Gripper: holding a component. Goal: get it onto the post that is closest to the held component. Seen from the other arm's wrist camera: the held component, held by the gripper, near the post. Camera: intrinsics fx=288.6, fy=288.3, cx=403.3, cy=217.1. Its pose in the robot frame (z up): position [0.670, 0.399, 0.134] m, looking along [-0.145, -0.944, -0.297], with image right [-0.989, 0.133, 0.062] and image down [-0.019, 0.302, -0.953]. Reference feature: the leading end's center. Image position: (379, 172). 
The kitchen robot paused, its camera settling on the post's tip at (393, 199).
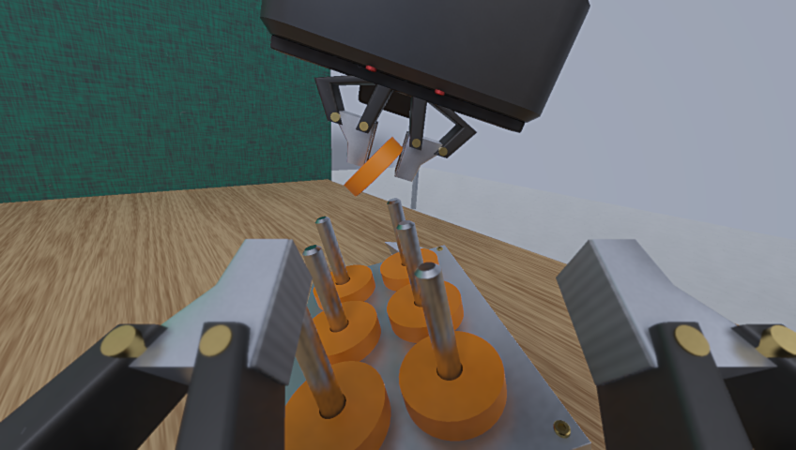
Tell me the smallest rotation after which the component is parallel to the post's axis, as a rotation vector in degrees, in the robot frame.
[-5, -31, 2]
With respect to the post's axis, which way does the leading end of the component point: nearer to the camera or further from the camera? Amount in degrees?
Nearer, 5.4 degrees
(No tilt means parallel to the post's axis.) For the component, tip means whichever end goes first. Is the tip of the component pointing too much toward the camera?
Yes
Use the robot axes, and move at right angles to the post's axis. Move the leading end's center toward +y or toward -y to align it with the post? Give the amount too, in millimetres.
Unclear from this view: somewhere between 11 mm -y and 0 mm. A closer look or another angle would help.
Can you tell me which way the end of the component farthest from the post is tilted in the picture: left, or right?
Left
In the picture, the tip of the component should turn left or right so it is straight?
left
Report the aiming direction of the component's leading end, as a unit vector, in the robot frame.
[-0.73, 0.09, -0.68]
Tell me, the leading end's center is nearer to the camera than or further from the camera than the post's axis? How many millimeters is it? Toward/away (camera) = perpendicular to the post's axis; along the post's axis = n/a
Unclear from this view: probably between 13 mm nearer and 3 mm nearer. I'd look again from closer, or from another side.
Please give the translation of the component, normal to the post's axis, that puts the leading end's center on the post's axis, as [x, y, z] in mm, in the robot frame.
[-4.0, -4.5, 1.2]
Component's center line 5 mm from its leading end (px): (373, 166)
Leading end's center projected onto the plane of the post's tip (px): (387, 203)
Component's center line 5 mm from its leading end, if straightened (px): (377, 164)
